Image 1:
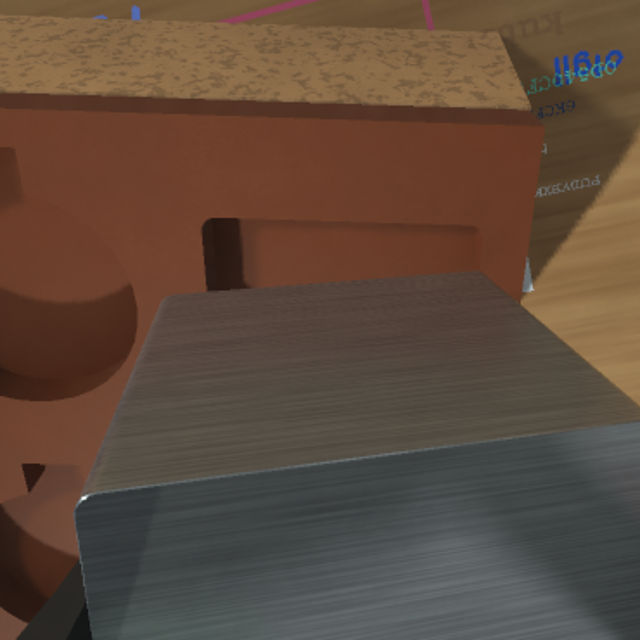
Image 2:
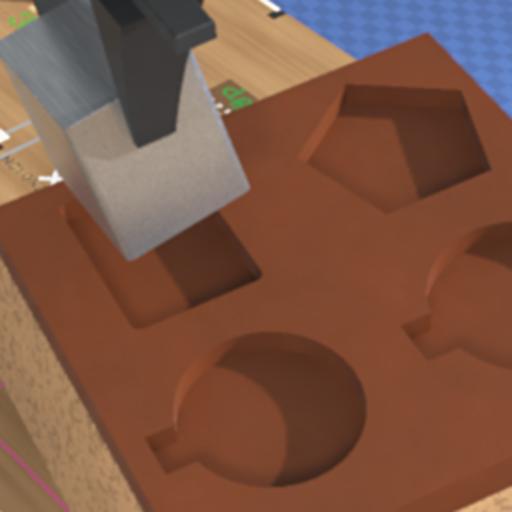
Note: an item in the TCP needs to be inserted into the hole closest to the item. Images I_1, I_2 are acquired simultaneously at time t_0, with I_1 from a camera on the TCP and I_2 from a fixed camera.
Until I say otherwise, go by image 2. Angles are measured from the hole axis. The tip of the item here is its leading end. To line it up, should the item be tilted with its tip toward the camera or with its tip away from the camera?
Tilt it 7° with its tip away from the camera.

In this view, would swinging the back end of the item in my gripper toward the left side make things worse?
Yes

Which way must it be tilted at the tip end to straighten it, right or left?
left

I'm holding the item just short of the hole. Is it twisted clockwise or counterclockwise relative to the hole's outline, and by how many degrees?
Counterclockwise, 2 degrees.

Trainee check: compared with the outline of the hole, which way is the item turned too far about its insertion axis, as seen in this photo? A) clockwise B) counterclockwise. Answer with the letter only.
B
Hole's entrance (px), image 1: (341, 312)
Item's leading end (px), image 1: (335, 391)
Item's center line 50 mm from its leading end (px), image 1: (395, 626)
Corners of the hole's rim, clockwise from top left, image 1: (200, 217), (484, 225), (466, 395), (215, 388)
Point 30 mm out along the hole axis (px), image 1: (331, 401)
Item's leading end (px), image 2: (149, 179)
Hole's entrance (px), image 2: (158, 240)
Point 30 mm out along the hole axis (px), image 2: (148, 172)
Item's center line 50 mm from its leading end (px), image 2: (90, 51)
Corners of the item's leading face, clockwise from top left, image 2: (54, 169), (168, 102), (252, 188), (128, 263)
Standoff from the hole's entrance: 26.9 mm
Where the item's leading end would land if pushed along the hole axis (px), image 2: (158, 239)
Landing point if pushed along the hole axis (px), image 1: (343, 313)

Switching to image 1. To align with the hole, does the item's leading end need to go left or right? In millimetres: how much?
Left, 0.4 mm
